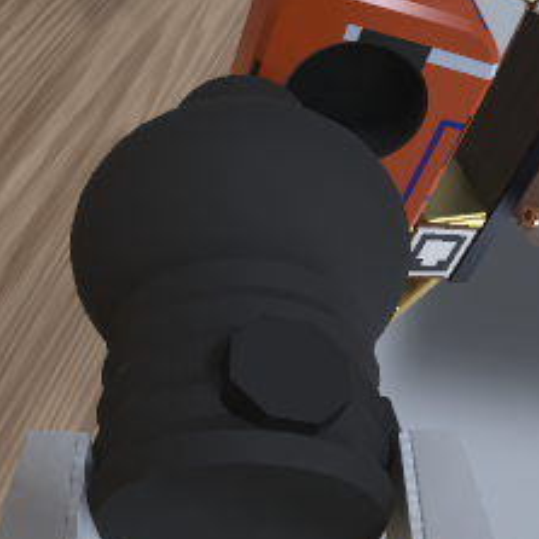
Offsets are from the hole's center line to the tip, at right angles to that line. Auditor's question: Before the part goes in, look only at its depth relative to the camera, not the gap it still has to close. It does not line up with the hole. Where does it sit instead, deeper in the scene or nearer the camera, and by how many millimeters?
Deeper in the scene, 3.0 mm
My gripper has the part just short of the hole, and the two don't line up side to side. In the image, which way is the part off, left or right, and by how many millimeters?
Left, 19.4 mm
